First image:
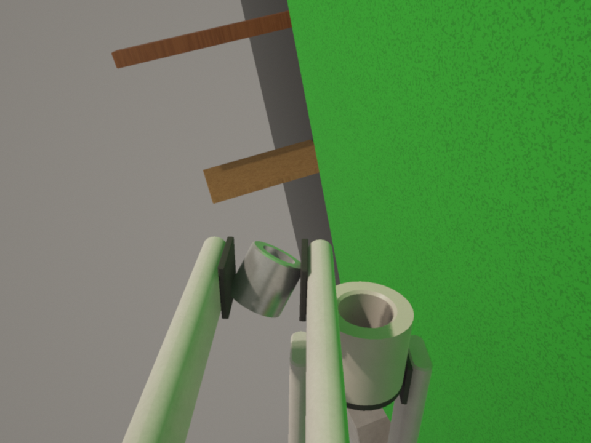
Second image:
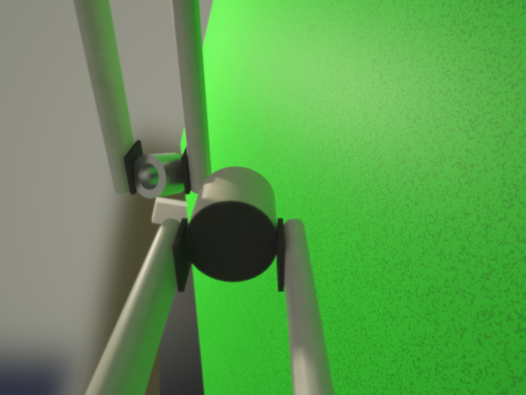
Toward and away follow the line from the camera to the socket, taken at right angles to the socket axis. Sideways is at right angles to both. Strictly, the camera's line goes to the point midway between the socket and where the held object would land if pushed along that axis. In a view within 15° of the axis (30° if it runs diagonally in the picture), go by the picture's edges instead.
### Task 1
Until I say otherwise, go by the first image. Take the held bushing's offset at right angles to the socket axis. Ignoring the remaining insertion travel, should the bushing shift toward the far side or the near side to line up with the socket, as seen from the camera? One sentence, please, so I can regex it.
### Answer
It should shift toward the far side.

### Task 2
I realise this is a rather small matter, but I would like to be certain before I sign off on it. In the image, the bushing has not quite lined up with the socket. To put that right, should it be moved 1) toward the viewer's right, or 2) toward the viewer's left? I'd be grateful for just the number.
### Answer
1

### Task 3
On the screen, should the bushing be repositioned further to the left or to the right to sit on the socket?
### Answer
It should be repositioned further to the right.

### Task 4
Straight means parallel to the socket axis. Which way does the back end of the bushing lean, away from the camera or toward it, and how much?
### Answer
Away from the camera, 19 degrees.

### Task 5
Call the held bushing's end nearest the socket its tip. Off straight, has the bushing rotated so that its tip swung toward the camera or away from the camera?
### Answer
Toward the camera

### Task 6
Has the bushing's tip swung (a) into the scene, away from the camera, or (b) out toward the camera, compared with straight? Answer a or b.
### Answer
b

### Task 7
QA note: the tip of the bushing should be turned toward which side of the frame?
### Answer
Right

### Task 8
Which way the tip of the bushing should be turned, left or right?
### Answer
It should be turned to the right.

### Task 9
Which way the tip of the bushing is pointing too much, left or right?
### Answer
It points too much to the left.
